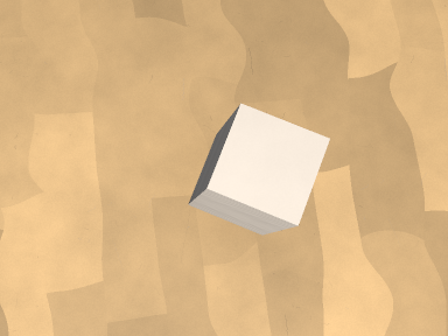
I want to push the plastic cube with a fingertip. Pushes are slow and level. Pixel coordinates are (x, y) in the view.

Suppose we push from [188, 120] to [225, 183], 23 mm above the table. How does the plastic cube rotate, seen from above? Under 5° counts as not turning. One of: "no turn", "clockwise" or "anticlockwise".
anticlockwise

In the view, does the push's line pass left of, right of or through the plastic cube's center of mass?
Left of it

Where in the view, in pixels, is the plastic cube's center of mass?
[252, 174]
